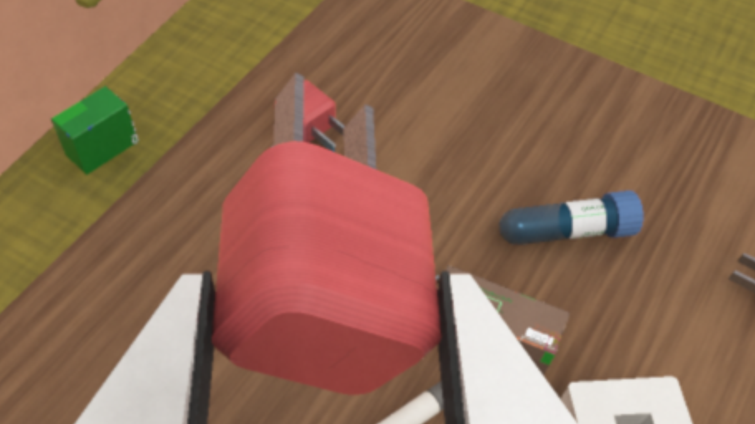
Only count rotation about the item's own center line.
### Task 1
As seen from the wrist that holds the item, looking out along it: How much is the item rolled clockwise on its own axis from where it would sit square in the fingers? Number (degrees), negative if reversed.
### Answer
31.6
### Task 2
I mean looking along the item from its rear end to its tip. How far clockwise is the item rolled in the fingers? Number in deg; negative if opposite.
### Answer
31.6
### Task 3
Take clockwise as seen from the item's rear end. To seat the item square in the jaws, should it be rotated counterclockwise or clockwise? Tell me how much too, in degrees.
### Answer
Counterclockwise, 31.6 deg
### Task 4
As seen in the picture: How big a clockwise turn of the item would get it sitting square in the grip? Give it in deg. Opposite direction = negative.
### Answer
-31.6
